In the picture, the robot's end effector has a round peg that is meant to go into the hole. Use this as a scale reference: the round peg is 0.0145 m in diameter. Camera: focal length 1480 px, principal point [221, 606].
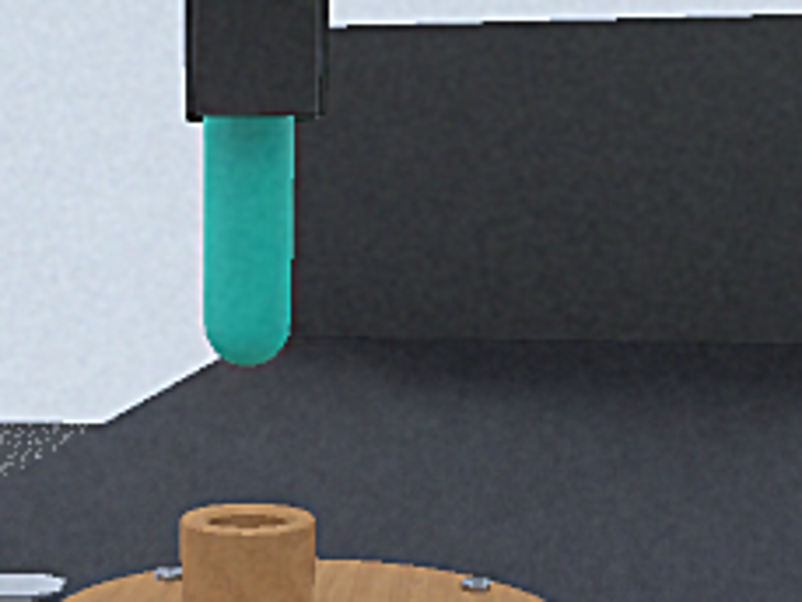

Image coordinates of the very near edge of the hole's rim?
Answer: [247, 526]

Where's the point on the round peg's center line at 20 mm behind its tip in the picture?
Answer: [247, 243]

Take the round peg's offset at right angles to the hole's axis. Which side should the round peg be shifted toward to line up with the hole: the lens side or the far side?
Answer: the far side

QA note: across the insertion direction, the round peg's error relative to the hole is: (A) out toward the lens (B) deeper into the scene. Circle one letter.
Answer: A

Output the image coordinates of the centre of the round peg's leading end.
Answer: [246, 364]

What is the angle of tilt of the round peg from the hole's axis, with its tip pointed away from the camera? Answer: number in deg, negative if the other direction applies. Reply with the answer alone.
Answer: 3.5

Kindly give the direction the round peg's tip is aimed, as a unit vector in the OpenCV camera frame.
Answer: [-0.01, 0.94, 0.33]

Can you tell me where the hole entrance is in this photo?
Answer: [247, 517]
